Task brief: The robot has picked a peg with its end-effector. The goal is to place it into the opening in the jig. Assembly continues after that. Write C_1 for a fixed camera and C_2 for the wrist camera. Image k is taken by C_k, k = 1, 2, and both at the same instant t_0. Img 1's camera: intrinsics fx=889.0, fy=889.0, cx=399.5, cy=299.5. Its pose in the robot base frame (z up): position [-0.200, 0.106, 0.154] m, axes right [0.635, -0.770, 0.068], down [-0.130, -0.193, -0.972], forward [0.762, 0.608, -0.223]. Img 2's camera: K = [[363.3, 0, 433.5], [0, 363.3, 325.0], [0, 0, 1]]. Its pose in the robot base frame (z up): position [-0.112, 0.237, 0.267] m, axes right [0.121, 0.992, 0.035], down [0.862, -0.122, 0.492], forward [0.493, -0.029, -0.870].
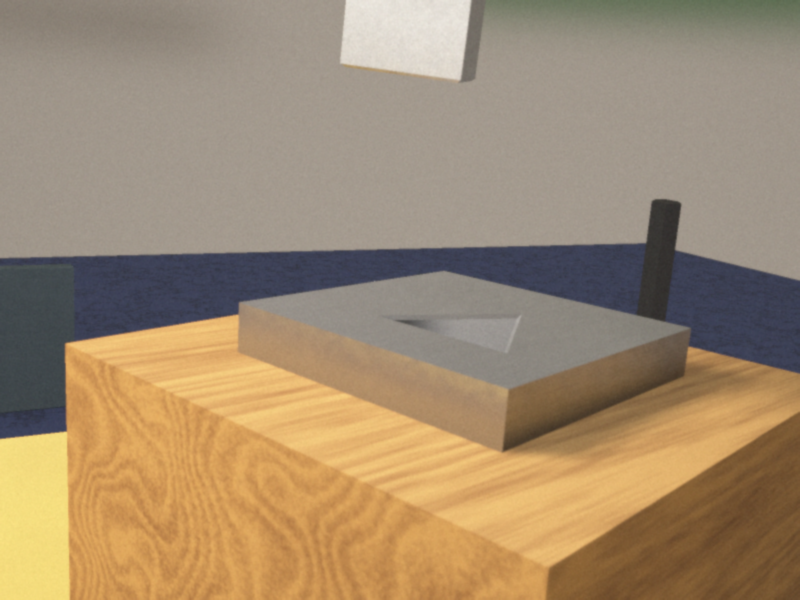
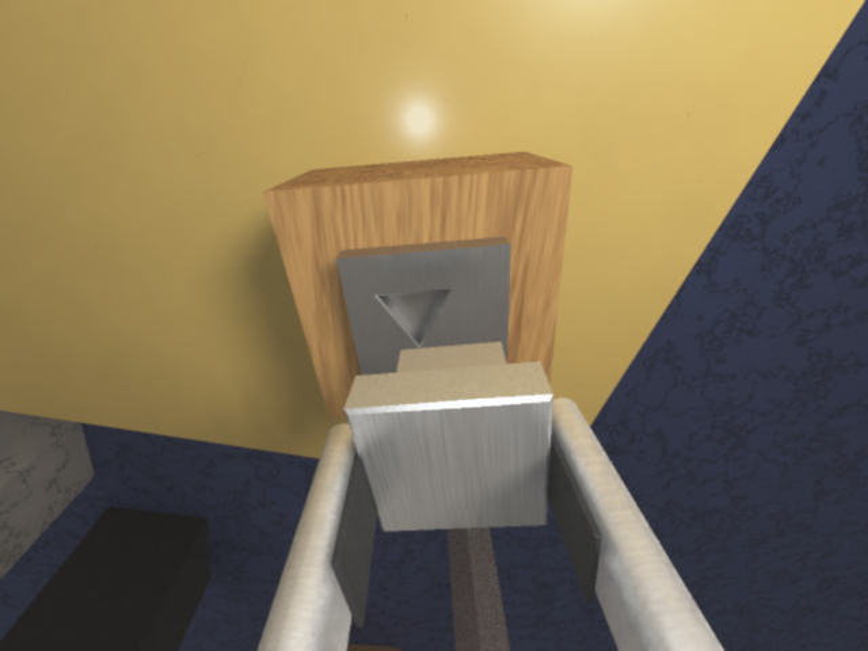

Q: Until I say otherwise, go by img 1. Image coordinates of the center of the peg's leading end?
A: (424, 76)
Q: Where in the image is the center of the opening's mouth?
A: (468, 326)
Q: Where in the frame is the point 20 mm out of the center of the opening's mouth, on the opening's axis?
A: (475, 244)
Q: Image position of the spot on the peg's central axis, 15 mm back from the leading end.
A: (432, 10)
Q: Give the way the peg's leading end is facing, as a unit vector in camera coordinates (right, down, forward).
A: [-0.12, 0.96, 0.27]
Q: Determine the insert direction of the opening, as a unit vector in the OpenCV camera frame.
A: [-0.07, 0.97, 0.22]
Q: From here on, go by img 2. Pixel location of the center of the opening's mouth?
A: (415, 312)
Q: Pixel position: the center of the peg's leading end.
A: (453, 368)
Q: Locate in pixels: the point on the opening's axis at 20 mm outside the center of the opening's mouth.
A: (415, 331)
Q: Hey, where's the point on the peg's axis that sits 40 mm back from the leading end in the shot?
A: (455, 455)
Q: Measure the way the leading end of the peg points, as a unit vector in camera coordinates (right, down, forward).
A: [0.03, -0.49, 0.87]
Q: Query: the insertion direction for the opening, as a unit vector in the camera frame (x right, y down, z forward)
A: [-0.04, -0.49, 0.87]
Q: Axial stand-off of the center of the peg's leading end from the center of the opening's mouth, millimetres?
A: 57.9 mm
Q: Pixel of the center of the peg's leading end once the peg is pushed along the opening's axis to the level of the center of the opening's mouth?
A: (443, 300)
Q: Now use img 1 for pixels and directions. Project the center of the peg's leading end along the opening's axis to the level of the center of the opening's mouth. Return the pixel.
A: (407, 316)
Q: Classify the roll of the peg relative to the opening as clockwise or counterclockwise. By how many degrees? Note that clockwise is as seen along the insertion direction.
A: counterclockwise, 3°
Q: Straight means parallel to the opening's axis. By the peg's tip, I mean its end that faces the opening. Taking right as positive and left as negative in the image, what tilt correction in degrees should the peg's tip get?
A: 3°
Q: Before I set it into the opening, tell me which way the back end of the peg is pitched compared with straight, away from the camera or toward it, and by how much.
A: Toward the camera by 3°
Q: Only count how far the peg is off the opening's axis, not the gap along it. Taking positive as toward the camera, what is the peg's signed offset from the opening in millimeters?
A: -5.0 mm
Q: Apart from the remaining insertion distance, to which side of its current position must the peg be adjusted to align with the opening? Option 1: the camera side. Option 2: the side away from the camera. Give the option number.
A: 1
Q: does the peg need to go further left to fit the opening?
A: no
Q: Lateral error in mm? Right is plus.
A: -15.0 mm
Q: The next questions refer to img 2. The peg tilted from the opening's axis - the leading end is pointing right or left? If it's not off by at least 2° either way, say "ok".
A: right
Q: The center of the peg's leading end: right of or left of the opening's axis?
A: right
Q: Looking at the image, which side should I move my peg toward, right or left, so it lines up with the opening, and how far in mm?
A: Left, 14.7 mm
